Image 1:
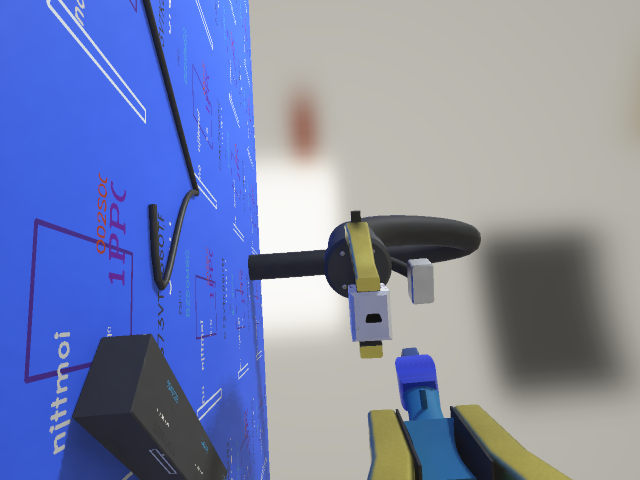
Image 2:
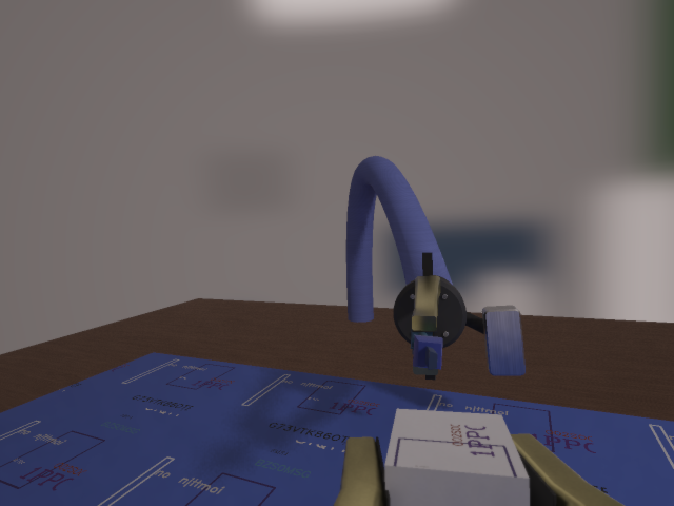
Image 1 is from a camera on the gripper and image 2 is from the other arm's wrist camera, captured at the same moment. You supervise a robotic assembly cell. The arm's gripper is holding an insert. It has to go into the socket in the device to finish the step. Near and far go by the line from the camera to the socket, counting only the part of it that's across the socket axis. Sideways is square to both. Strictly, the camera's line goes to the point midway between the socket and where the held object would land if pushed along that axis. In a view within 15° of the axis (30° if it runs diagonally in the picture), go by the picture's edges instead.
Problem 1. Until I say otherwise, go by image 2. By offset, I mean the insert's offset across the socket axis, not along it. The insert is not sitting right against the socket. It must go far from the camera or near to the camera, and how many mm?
Far from the camera, by 12.1 mm.

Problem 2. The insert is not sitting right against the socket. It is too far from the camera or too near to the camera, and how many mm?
Too near to the camera, by 12.1 mm.

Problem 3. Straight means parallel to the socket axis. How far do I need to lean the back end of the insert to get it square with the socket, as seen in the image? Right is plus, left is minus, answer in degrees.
6°

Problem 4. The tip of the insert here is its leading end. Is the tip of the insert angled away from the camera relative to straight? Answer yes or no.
no

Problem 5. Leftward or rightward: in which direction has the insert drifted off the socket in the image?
Leftward

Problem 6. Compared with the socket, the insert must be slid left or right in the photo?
Right
